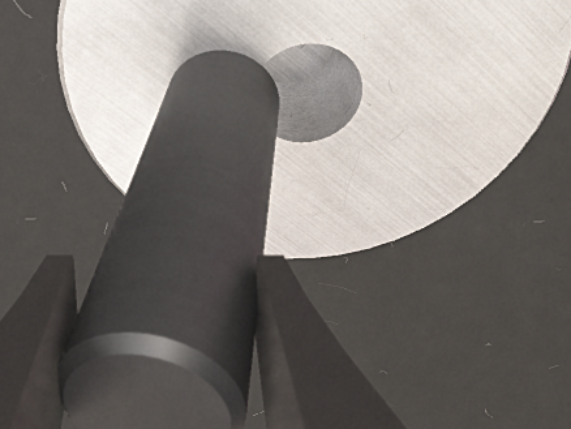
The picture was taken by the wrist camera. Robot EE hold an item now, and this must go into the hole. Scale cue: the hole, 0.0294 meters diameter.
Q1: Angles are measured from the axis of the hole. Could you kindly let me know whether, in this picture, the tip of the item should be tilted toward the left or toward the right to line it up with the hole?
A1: The tip should be tilted toward the left.
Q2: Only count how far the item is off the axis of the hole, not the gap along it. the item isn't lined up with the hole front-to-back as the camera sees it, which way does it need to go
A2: back, away from the camera
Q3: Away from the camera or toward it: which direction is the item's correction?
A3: Away from the camera.
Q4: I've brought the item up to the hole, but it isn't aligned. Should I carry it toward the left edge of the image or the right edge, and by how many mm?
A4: The right edge, 21.2 mm
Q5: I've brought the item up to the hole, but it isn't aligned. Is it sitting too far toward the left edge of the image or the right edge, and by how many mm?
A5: The left edge, 21.2 mm
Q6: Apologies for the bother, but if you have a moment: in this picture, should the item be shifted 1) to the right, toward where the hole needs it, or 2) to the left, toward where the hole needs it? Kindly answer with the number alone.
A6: 1
